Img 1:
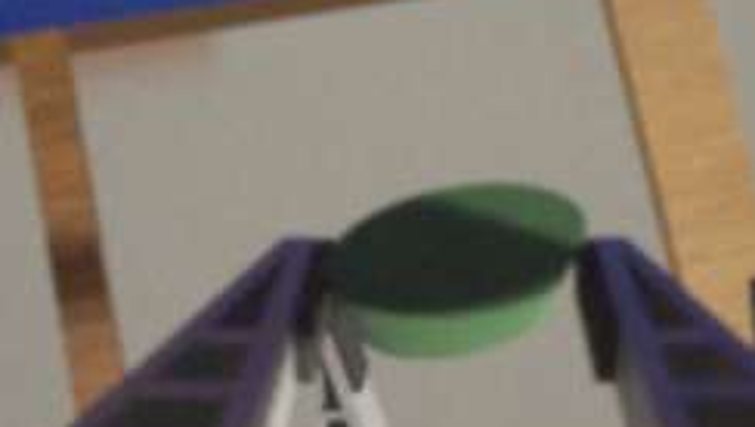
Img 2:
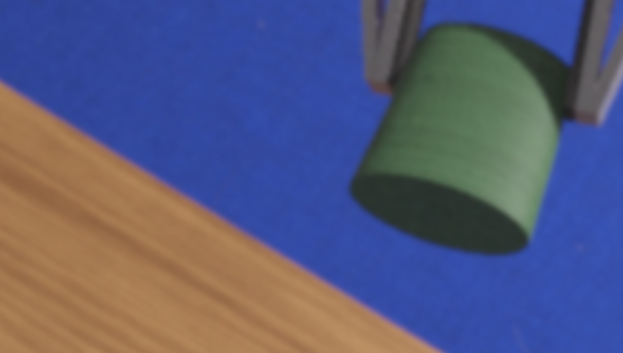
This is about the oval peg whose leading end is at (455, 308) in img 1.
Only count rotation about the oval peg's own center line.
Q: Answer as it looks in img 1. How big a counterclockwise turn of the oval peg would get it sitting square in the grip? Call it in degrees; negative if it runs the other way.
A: -11.6

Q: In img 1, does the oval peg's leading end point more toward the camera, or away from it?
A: away

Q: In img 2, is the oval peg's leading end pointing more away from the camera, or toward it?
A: toward

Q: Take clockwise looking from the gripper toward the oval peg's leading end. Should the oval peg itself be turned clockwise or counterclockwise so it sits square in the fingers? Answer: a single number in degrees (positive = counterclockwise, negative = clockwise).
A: -11.6
